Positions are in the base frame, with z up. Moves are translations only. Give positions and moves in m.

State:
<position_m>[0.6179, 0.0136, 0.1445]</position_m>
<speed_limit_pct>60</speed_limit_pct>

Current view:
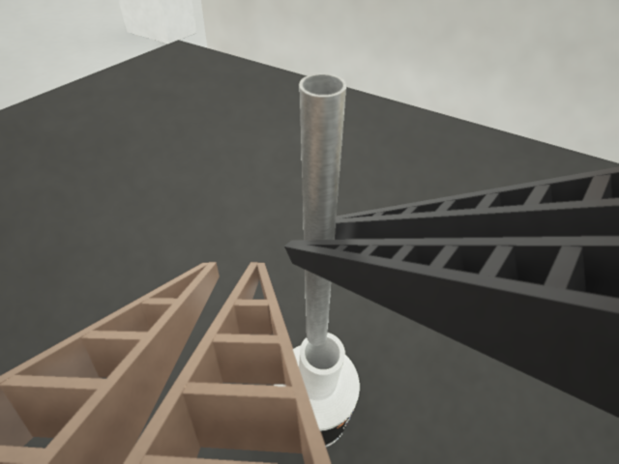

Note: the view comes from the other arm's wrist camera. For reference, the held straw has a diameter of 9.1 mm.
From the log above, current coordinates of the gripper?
[0.6179, 0.0136, 0.1445]
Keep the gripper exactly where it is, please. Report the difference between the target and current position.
[0.0000, 0.0000, 0.0000]
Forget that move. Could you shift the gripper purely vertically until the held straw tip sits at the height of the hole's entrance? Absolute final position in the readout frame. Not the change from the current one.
[0.6179, 0.0136, 0.1351]
